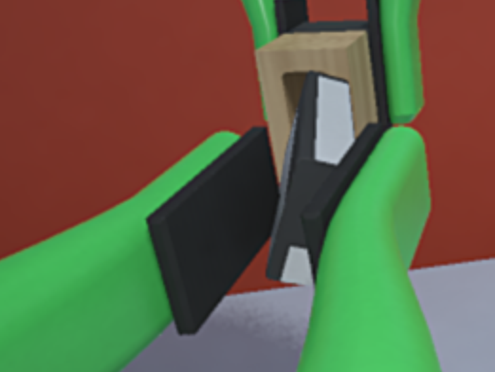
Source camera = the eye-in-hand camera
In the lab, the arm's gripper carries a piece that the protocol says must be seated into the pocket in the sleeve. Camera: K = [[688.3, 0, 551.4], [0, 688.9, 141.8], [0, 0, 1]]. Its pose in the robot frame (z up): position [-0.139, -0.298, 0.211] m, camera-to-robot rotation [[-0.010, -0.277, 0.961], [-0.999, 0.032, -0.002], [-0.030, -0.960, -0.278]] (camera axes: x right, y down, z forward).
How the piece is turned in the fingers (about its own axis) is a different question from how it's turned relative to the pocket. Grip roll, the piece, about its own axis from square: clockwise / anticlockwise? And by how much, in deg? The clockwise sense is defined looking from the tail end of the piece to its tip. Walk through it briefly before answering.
Across its tip, its midline runs from [295, 112] to [337, 122]
Square in the fingers, that would run from [295, 120] to [338, 115]
So it's rolled about 23° clockwise
Answer: 23° clockwise
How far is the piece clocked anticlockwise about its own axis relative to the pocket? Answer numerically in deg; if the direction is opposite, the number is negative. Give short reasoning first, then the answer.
Across its tip, its midline runs from [295, 112] to [337, 122]
Matched to the pocket, that would run from [295, 120] to [338, 115]
So it's rolled about 23° clockwise
Answer: -23
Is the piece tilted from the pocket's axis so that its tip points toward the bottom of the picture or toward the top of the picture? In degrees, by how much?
1° down
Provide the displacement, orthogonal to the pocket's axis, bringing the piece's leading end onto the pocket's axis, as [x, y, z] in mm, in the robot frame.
[0.1, 2.0, -1.0]
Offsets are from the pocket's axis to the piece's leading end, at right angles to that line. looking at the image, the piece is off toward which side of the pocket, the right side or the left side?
the right side
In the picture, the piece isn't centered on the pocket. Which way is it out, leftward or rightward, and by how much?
Rightward, 2.0 mm
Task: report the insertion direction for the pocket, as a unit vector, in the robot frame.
[1.00, 0.00, 0.08]
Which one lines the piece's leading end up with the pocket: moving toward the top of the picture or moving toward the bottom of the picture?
down
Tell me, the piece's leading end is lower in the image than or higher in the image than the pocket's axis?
higher
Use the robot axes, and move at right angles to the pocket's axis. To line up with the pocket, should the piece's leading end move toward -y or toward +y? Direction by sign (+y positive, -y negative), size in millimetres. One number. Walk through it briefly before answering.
Move to the right ≈ -2.0 mm, along [0.00, -1.00, -0.03]
Move toward the bottom of the picture ≈ 1.0 mm, along [0.08, 0.03, -1.00]
y: -2.0 × -1.0 + 1.0 × 0.03 = 2.0 mm
Answer: 2.0
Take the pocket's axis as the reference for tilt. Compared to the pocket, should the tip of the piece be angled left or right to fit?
Right.
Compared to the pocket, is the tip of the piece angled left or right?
Left.
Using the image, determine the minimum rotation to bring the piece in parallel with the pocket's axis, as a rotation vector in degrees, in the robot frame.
[1, 0, -16]
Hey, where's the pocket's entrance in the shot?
[311, 117]
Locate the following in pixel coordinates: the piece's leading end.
[316, 117]
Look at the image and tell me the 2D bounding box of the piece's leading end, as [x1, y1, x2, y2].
[284, 68, 350, 164]
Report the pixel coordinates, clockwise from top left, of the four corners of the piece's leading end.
[307, 68], [350, 80], [325, 164], [284, 155]
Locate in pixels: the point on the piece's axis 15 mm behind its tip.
[315, 151]
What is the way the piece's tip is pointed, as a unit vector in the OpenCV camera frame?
[-0.29, -0.33, 0.90]
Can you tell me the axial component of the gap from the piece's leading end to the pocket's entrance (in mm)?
3.3
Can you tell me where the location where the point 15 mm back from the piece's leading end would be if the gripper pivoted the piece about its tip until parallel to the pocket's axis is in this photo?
[281, 154]
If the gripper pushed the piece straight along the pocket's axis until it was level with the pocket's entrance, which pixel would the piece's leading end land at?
[323, 111]
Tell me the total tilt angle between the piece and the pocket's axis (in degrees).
16
